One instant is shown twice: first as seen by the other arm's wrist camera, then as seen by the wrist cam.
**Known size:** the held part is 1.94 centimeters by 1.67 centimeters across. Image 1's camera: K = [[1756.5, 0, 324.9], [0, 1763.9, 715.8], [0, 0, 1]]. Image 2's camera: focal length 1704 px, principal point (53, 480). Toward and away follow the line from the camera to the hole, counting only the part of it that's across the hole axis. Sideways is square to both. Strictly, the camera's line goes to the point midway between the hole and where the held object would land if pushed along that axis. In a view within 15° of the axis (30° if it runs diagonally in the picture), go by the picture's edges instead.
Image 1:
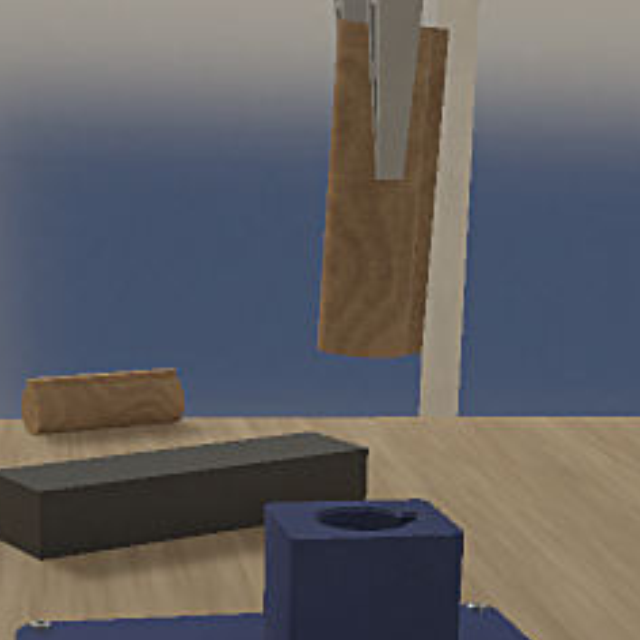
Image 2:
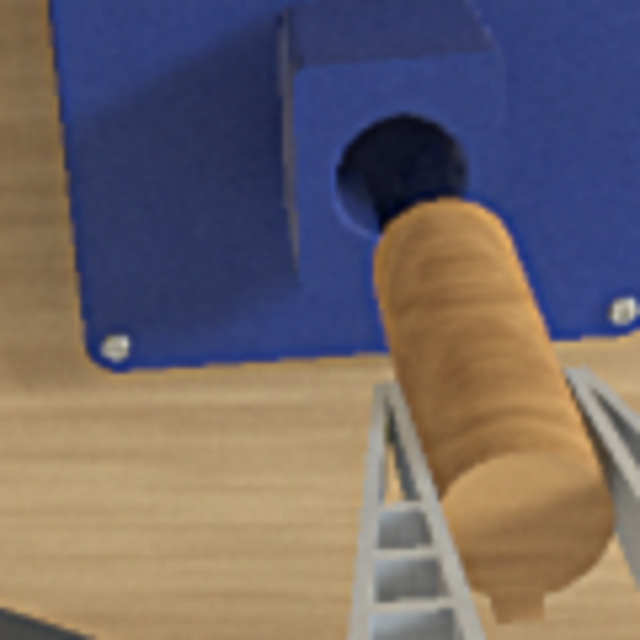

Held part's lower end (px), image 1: (362, 350)
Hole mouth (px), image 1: (362, 518)
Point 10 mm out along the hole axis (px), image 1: (364, 466)
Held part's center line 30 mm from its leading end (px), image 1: (374, 182)
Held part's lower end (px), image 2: (442, 264)
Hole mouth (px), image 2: (399, 179)
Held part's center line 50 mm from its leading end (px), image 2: (511, 489)
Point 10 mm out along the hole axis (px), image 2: (408, 205)
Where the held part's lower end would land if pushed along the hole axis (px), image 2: (408, 172)
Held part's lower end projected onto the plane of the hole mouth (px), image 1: (356, 516)
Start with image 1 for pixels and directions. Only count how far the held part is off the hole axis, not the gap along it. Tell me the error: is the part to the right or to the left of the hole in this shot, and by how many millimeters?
To the left, 1.2 millimeters
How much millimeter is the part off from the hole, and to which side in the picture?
1.2 mm to the left
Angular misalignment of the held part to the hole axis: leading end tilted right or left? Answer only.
Left
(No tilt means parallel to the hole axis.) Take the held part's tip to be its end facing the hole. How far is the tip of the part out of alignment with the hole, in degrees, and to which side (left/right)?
2 degrees, left
